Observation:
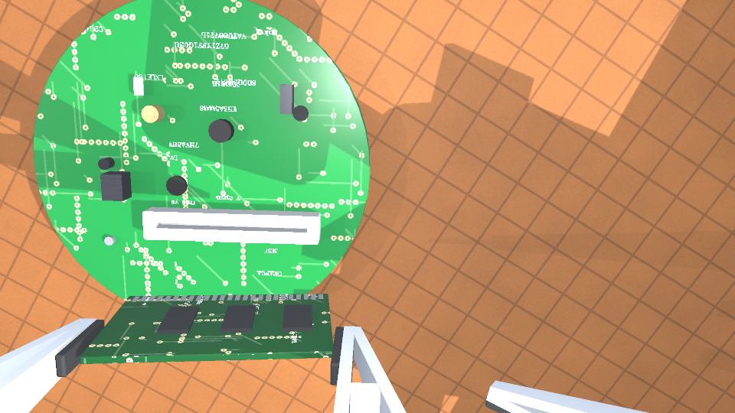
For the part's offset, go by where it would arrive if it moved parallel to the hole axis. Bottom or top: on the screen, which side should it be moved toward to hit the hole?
top
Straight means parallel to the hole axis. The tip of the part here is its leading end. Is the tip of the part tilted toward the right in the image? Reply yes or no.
no
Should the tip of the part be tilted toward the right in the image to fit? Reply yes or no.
yes
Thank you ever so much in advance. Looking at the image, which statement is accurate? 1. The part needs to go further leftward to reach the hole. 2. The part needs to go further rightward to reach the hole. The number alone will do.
1
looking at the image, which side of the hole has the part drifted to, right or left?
right
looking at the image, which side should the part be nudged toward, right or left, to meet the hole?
left
